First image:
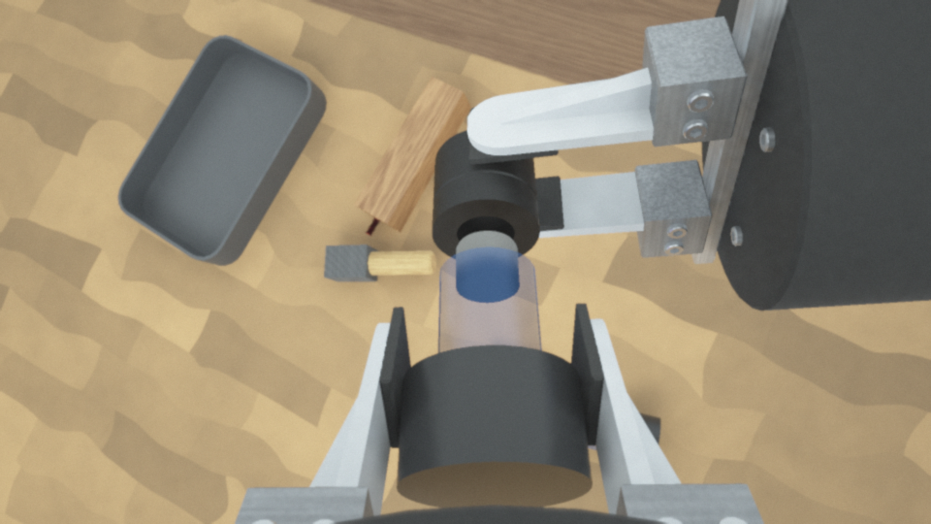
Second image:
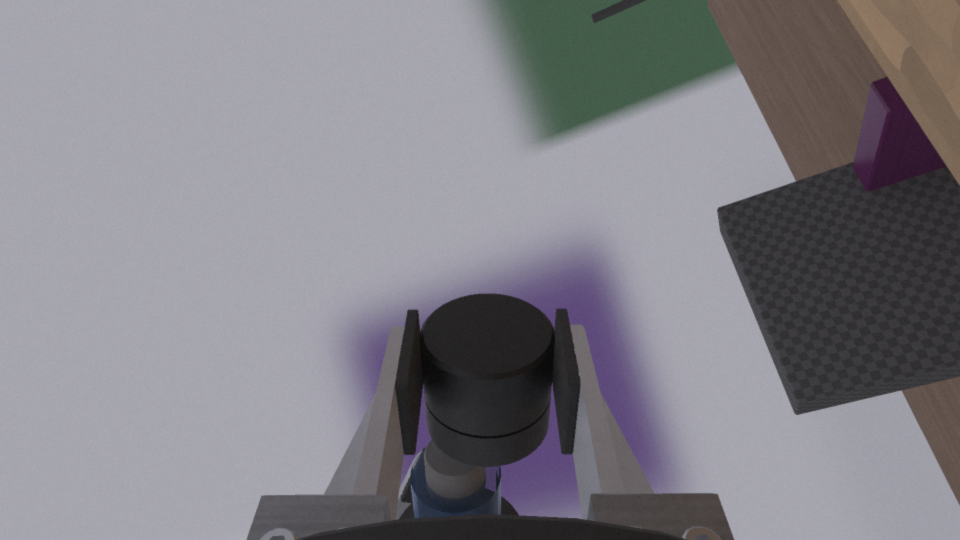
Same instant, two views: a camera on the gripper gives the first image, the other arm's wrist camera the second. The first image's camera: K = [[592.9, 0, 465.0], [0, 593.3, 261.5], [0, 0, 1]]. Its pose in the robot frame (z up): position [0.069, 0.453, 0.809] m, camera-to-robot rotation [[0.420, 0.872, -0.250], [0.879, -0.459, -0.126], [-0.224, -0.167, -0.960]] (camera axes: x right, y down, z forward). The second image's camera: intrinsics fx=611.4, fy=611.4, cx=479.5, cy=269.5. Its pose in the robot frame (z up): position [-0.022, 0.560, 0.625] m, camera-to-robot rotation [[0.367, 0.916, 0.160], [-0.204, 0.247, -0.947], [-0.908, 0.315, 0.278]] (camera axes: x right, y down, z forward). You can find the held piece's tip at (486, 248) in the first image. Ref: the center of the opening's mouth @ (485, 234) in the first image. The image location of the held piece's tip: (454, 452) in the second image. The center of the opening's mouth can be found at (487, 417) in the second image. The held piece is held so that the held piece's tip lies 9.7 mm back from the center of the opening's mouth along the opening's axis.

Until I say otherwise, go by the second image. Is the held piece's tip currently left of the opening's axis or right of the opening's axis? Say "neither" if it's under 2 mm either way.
Left
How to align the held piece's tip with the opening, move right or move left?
Right
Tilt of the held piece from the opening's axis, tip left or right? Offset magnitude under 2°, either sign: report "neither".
neither
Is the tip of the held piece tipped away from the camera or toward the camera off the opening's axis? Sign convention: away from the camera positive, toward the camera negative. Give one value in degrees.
0
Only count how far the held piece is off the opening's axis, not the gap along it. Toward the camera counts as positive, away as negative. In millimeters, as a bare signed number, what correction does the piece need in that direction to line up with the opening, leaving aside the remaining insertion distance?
-1
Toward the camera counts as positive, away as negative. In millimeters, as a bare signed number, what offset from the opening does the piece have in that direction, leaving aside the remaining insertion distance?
1
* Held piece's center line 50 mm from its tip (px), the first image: (493, 477)
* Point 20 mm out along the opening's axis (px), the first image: (487, 305)
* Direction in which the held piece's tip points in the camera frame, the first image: [-0.01, -0.82, 0.57]
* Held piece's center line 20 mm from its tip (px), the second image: (457, 508)
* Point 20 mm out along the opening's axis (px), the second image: (488, 477)
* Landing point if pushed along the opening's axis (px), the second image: (453, 421)
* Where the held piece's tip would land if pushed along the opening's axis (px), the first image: (485, 214)
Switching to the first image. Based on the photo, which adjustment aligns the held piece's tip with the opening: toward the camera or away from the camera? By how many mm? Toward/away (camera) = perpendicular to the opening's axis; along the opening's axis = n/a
Away, 8 mm
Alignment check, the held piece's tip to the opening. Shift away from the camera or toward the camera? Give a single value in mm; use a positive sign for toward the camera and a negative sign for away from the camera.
-8
